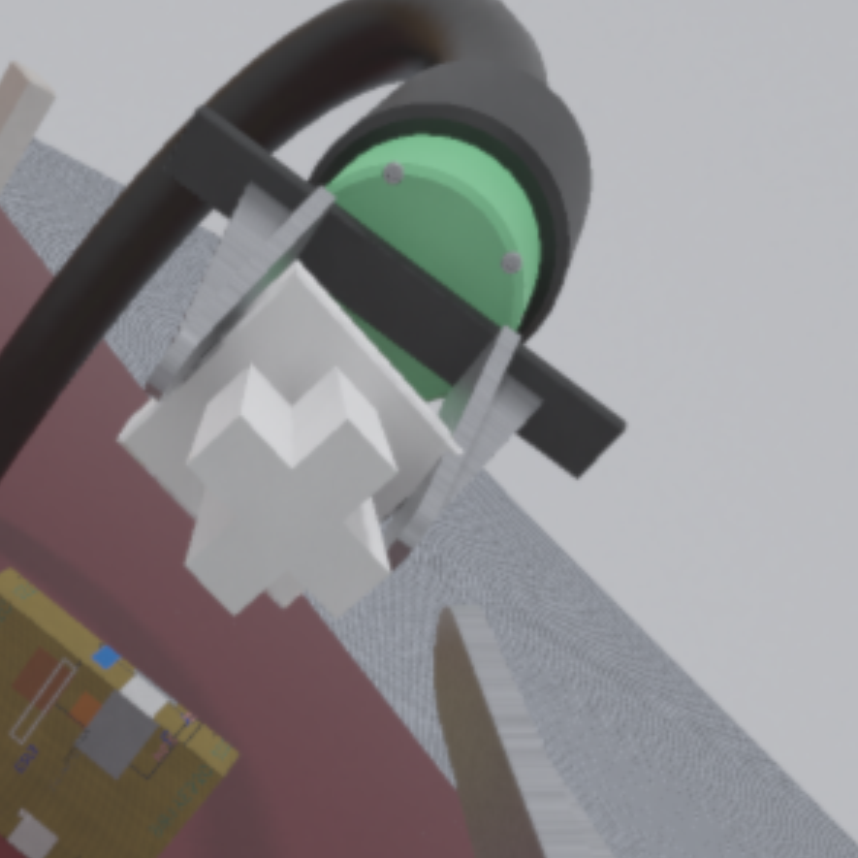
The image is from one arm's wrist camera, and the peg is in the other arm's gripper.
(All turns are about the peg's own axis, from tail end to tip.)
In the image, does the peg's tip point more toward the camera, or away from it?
toward

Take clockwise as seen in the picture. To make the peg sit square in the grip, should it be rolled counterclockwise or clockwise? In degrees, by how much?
12 degrees counterclockwise
